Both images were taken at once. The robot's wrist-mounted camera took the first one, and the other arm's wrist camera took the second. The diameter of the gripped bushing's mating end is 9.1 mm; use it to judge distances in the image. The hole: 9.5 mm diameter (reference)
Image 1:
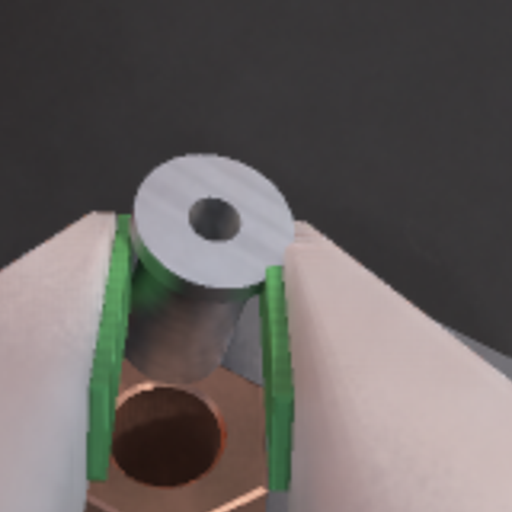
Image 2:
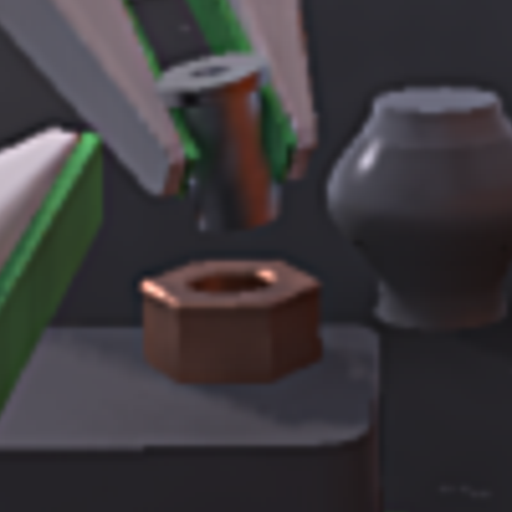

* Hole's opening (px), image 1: (164, 433)
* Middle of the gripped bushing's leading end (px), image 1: (171, 336)
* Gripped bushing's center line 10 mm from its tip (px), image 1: (196, 267)
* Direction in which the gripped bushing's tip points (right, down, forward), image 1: [-0.16, 0.65, 0.75]
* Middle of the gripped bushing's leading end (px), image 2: (241, 216)
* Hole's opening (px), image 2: (230, 281)
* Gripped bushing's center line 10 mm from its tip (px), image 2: (222, 129)
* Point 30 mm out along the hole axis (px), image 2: (220, 10)
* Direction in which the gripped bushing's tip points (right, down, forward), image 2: [0.20, 0.96, 0.20]
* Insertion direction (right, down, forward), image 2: [0.03, 0.99, 0.12]
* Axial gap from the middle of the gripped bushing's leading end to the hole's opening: 8.1 mm
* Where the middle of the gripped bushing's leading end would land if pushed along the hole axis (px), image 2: (243, 290)
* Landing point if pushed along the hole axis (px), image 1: (169, 388)

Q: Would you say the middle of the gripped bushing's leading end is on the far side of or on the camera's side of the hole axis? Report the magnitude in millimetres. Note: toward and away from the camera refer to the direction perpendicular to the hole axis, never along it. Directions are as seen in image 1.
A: 4.3 mm to the far side

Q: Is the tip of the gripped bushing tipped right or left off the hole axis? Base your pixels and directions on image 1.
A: Left

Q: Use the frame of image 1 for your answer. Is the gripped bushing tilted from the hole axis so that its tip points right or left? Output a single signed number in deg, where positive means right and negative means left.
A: -11

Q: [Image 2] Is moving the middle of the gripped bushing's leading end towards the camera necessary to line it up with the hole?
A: No

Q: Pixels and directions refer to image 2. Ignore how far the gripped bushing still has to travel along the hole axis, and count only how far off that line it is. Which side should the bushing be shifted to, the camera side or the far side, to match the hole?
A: The far side, 4.1 mm.
